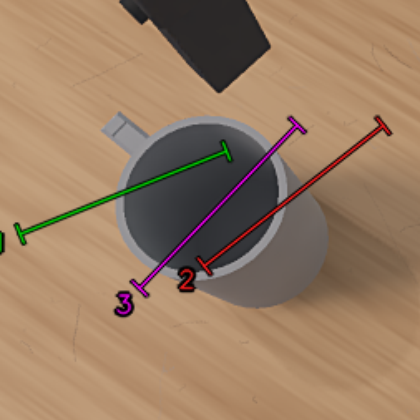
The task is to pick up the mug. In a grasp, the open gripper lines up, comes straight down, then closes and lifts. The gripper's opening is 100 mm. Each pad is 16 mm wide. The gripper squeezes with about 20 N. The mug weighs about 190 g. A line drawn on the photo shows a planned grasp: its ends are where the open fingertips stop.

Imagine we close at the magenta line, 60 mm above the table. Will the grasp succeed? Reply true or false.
true
